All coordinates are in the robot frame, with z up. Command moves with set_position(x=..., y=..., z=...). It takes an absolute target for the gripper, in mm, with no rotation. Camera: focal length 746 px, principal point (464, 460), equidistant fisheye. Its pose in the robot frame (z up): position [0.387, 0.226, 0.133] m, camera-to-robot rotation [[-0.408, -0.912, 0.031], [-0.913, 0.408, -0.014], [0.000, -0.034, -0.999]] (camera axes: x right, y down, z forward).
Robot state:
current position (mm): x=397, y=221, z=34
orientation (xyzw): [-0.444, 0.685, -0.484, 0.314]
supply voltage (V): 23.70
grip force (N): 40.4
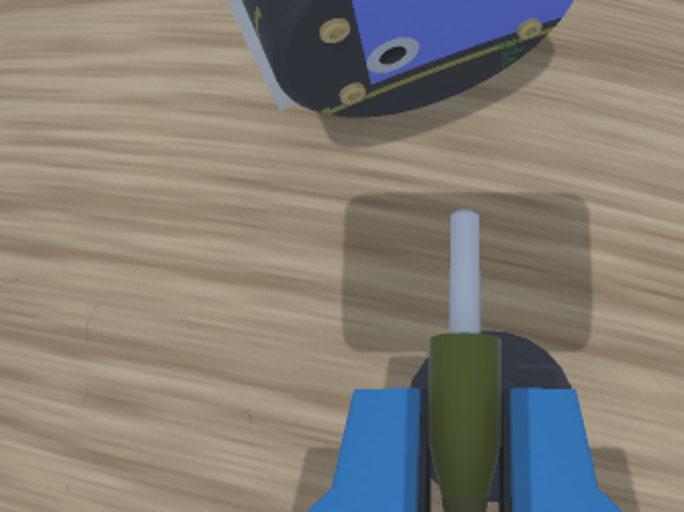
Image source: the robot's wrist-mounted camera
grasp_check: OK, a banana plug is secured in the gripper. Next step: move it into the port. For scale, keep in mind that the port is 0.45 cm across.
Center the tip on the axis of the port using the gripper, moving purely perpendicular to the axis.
set_position(x=397, y=220, z=32)

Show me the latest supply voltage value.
23.70 V
